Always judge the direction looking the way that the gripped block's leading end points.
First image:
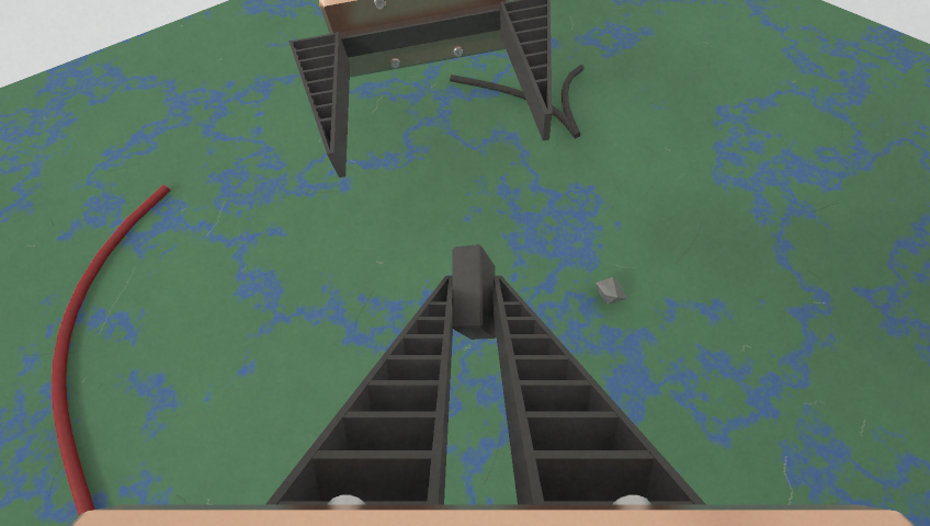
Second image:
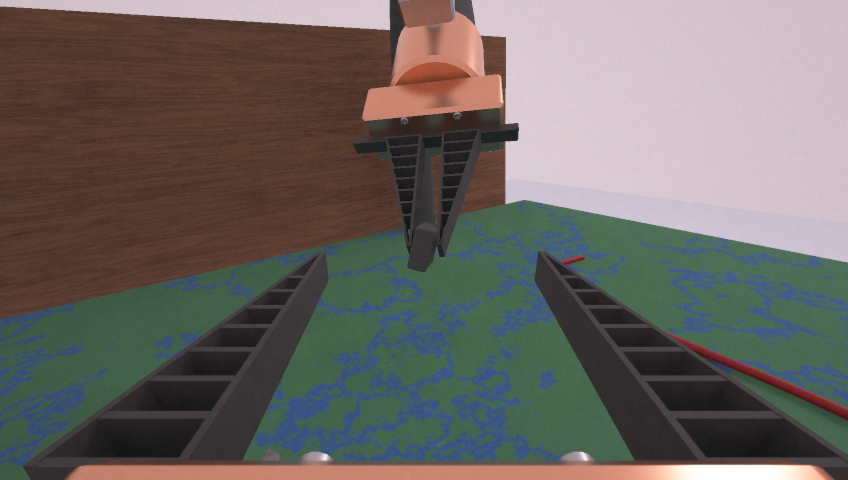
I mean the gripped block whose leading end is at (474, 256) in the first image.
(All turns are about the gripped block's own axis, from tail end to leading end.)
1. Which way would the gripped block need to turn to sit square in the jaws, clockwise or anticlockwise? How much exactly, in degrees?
16.2° clockwise
